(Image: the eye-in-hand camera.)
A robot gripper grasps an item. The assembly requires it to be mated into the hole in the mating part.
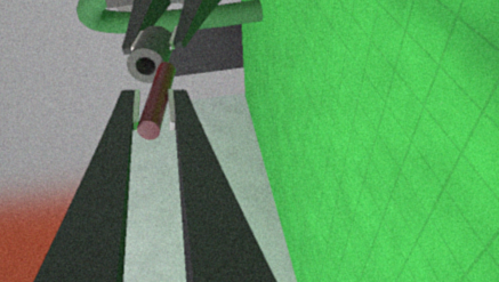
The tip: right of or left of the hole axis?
right
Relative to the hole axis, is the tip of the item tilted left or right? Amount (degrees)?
left, 1 degree
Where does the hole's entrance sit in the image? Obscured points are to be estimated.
(145, 66)
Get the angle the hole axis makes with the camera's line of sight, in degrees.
33 degrees
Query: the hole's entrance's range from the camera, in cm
17.9 cm
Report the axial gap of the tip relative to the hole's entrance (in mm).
1.2 mm
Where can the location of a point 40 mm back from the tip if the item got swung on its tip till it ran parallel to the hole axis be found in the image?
(147, 122)
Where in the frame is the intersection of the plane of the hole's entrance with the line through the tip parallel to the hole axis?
(167, 68)
